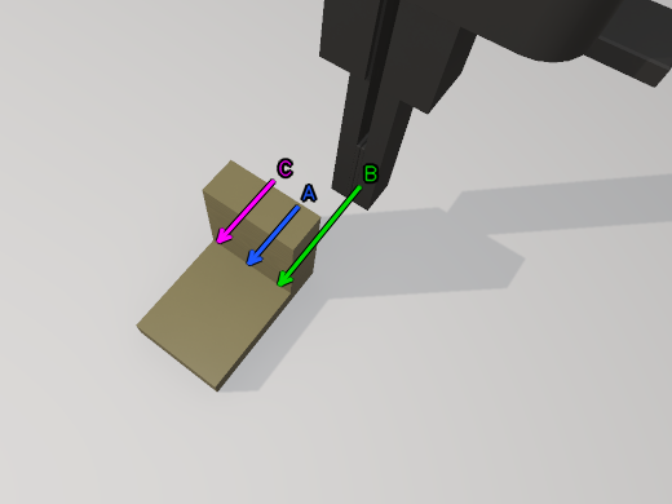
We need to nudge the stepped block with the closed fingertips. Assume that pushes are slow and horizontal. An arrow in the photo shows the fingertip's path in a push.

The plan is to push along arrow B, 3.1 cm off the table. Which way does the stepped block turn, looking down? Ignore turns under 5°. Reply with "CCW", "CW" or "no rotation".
CW
